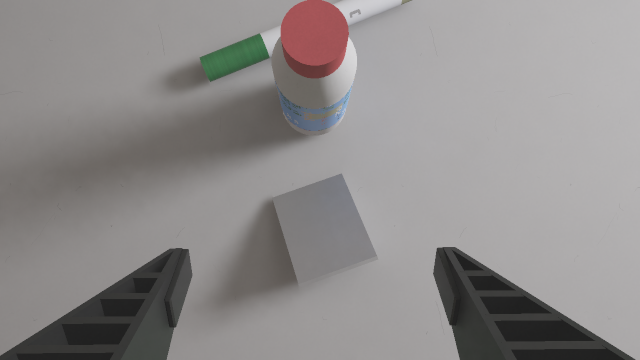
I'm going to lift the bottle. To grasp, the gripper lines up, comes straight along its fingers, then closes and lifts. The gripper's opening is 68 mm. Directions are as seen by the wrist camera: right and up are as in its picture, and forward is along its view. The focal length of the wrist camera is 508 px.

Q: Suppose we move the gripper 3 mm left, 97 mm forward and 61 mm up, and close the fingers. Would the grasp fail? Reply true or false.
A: true

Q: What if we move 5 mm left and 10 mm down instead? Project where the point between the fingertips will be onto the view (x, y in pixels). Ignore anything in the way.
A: [295, 295]

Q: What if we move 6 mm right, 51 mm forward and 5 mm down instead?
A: [329, 251]

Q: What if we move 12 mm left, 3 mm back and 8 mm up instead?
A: [268, 231]

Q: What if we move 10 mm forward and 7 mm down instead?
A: [313, 278]

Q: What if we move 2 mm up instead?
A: [313, 252]

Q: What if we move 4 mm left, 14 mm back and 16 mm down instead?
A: [294, 332]

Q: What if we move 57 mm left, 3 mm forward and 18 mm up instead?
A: [112, 197]
